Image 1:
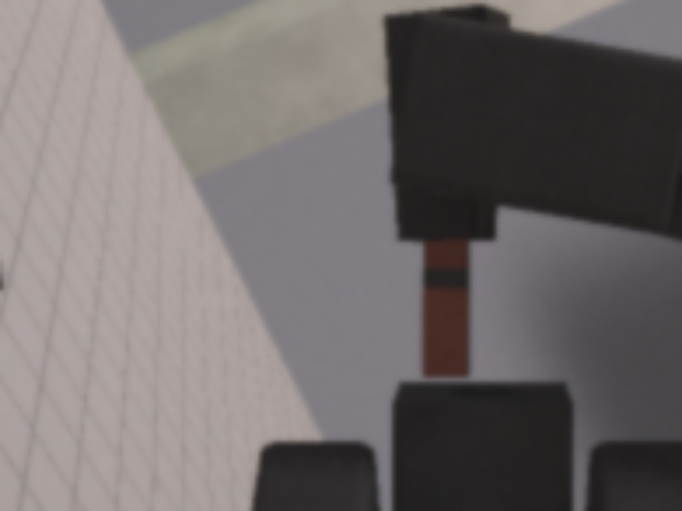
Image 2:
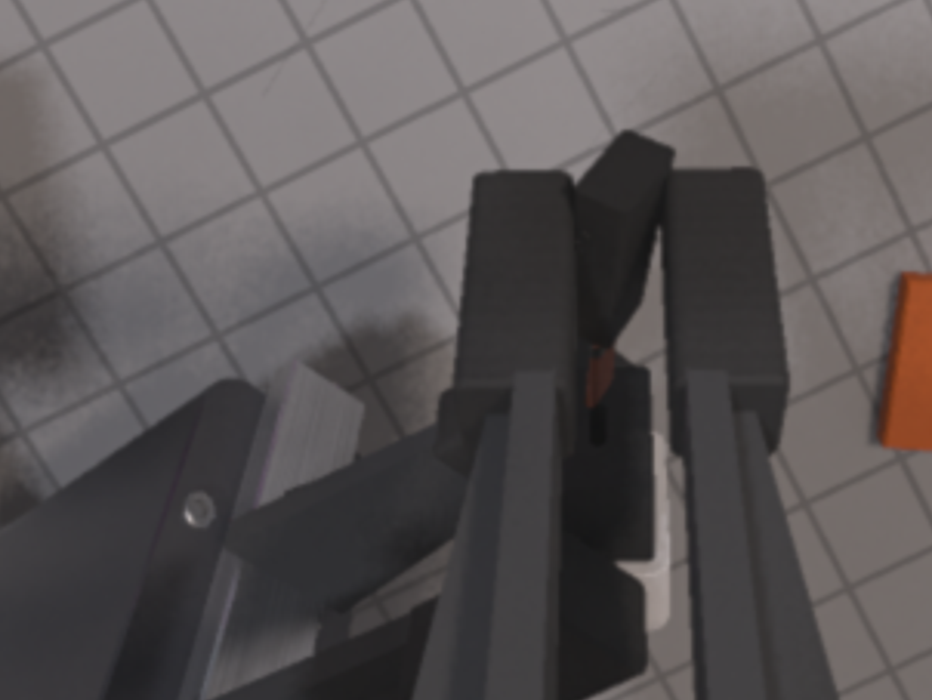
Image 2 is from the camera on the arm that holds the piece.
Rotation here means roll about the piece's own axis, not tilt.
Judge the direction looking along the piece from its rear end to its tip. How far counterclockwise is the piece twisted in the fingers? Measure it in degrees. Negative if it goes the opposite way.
-29
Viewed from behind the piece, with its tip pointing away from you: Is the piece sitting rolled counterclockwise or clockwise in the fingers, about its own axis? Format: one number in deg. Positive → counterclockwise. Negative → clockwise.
-29
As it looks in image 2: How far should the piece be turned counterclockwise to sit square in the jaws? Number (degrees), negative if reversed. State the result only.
29
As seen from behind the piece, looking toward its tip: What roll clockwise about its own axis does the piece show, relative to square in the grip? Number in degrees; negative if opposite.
29
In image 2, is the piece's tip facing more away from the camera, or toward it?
Away
